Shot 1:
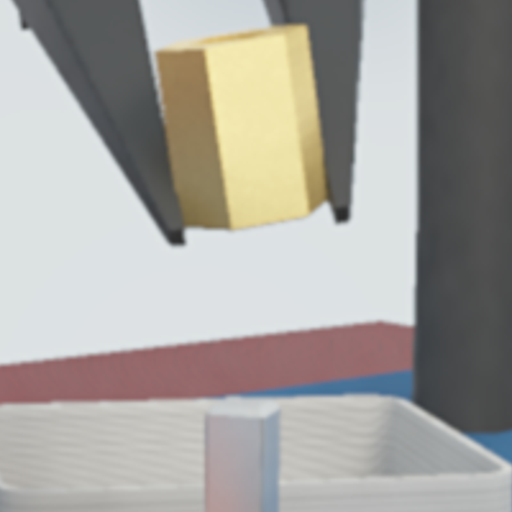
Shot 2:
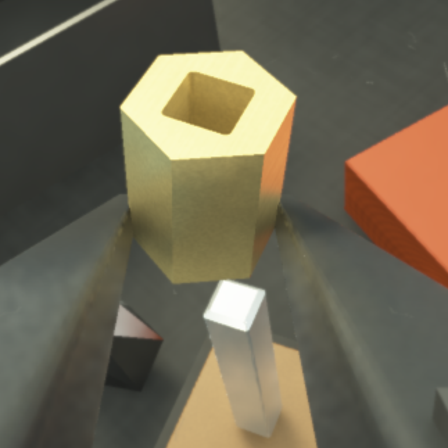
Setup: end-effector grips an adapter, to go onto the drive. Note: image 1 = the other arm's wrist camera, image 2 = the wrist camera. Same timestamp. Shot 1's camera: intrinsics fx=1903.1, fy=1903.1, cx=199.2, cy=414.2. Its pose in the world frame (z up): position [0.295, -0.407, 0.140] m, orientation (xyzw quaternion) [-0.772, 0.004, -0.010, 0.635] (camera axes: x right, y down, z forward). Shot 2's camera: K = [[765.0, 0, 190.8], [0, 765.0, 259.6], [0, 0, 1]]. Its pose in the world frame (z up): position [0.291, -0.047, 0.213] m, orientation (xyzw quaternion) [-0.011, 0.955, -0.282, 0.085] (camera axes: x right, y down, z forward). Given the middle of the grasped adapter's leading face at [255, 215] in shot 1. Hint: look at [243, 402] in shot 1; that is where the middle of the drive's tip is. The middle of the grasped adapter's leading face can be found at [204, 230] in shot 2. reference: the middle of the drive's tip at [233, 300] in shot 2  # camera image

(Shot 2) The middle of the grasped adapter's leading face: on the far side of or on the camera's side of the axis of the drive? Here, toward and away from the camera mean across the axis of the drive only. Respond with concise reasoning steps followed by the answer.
Shot 2: bottom at [204, 230], drive at [233, 300]
Shot 1: bottom at [255, 215], drive at [243, 402]
Let g be the gap along the axis, d the offset away from shot 2's camera, and s the offset to the right in shot 2
s ≈ -2.3 mm
In shot 2 it looks 11.9 mm out along the axis: 0.51 g + 0.86 d + 0.01 s = 11.9
In shot 1 it looks 28.4 mm out along the axis: 0.98 g - 0.18 d - 0.05 s = 28.4
Solving: g = 28.3 mm, d = -2.9 mm
Answer: Camera's side

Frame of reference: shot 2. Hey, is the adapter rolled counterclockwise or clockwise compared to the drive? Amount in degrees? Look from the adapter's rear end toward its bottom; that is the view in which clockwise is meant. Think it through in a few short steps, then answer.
Across its bottom, its midline runs from [147, 210] to [263, 251]
Matched to the drive, that would run from [147, 210] to [263, 251]
So it's rolled about 0°
Answer: 0°

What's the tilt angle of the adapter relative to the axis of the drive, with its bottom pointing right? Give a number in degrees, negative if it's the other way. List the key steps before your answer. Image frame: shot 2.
Bottom at [204, 230]
20 mm back along its center line: [207, 139]
If it were straight, that would be at [183, 147]
The difference has a component of 25.2 px right
At about 7.22 px/mm, that's 25.2 / 7.22 = 3.5 mm
Its rear end leans asin(3.5 / 20) = 10° that way, so its bottom points left
Answer: -10

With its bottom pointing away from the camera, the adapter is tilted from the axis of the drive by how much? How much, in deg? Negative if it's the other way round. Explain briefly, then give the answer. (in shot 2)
If it were straight, the adapter would be seen about 36° from end-on
It's seen about 39° from end-on
Its rear end leans 39 - 36 = 3° away from the camera, so its bottom points towards the camera
Answer: -3
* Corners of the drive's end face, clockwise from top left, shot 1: [211, 404], [227, 395], [275, 399], [260, 408]
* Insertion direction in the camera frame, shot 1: [-0.01, 0.98, 0.19]
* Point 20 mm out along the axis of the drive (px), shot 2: [220, 242]
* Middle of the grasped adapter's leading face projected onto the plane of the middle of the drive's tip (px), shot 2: [225, 316]
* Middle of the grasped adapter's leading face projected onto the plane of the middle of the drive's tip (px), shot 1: [252, 398]
